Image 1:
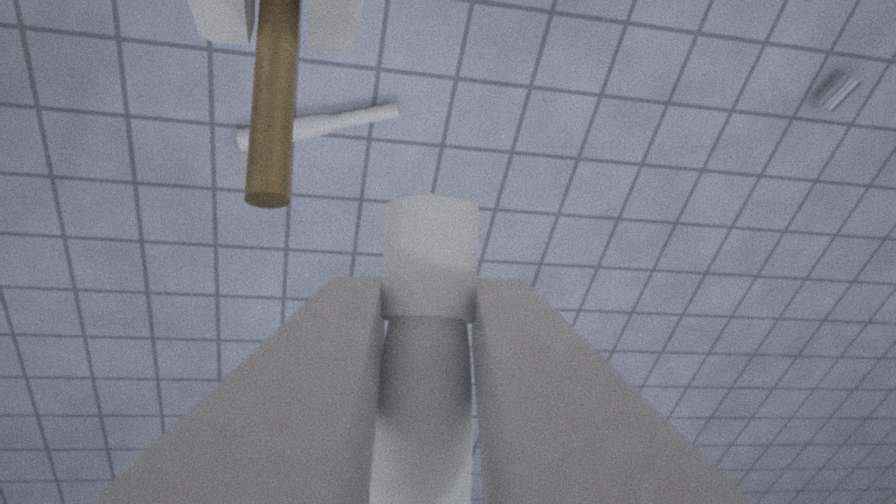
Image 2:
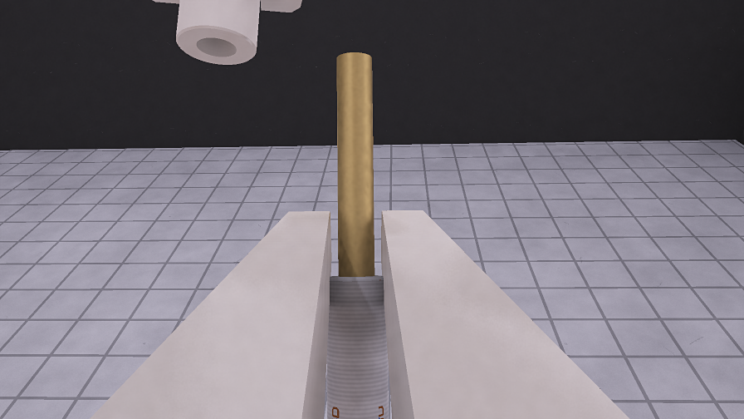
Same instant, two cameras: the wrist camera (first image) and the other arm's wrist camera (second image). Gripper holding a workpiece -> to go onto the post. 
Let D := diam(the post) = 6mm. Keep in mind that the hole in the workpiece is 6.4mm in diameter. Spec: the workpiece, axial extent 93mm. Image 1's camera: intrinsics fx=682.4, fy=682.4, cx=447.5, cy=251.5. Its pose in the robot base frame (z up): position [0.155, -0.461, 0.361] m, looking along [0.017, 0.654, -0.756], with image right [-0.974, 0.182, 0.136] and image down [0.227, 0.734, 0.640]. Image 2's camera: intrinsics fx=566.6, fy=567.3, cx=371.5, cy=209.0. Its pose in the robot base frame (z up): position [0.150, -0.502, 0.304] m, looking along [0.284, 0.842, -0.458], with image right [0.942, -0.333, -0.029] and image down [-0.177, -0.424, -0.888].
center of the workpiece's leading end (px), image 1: (432, 205)
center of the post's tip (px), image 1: (266, 200)
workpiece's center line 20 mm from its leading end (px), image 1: (426, 352)
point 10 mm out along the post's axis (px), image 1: (262, 270)
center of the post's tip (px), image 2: (354, 58)
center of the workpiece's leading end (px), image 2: (216, 47)
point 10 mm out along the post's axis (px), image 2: (353, 1)
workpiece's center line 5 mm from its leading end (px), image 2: (219, 19)
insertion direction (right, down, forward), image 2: [0.01, 1.00, -0.08]
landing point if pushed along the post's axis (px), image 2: (216, 53)
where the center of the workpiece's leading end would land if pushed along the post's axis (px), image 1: (432, 199)
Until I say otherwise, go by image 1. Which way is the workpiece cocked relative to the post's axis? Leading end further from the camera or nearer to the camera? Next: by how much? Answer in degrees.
7.5 degrees nearer
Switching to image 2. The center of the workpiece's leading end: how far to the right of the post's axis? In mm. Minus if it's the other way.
-22.7
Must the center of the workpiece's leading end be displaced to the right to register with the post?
yes
